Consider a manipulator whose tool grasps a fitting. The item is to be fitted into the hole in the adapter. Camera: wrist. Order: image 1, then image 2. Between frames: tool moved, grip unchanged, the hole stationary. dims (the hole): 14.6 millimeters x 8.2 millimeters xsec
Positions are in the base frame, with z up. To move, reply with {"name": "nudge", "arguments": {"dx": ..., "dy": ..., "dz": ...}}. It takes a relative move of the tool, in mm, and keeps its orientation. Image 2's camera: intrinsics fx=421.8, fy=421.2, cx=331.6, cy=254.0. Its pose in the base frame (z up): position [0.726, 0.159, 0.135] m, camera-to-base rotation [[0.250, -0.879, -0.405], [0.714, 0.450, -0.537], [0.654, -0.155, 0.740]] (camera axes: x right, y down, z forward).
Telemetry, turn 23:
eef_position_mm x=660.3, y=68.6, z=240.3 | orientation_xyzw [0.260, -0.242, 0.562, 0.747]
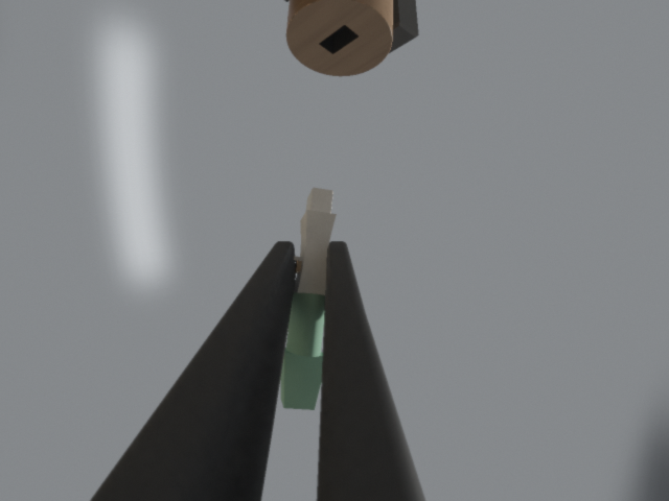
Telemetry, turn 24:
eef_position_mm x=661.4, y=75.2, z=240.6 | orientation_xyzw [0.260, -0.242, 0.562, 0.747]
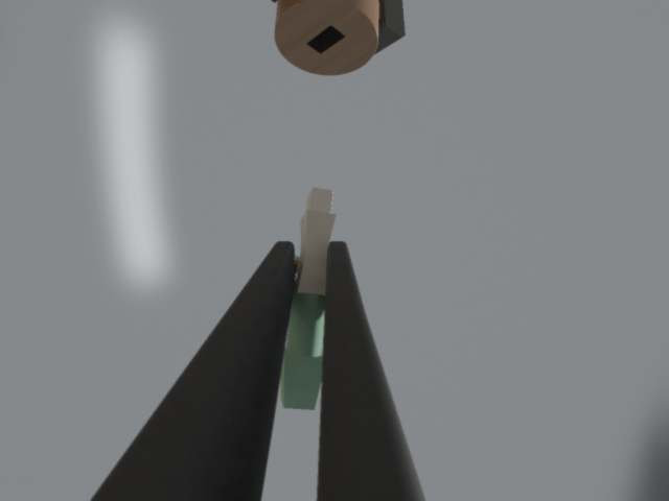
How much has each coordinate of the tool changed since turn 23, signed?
x=1.1, y=6.6, z=0.3
